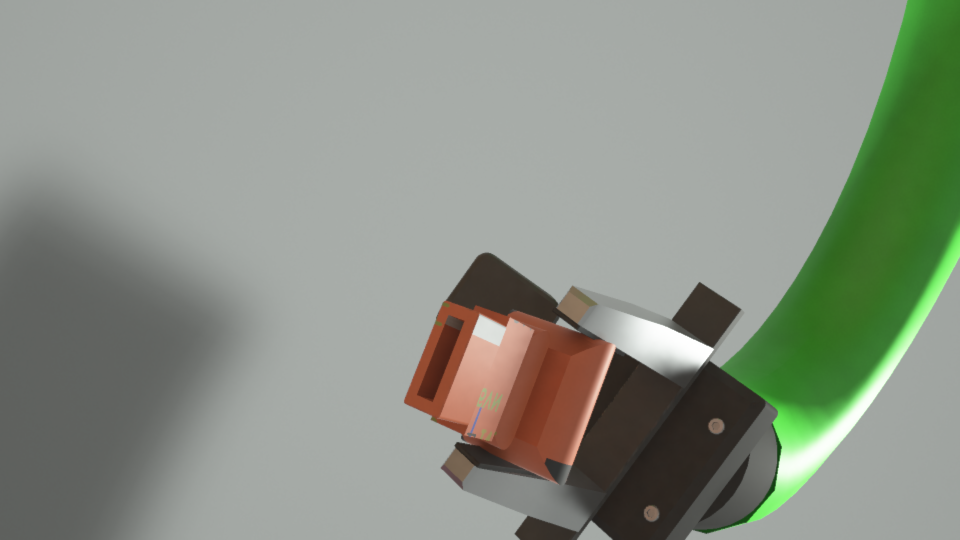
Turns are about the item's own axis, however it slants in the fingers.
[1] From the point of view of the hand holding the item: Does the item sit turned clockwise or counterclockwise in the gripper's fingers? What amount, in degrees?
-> 17° clockwise

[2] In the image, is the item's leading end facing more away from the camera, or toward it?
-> Toward
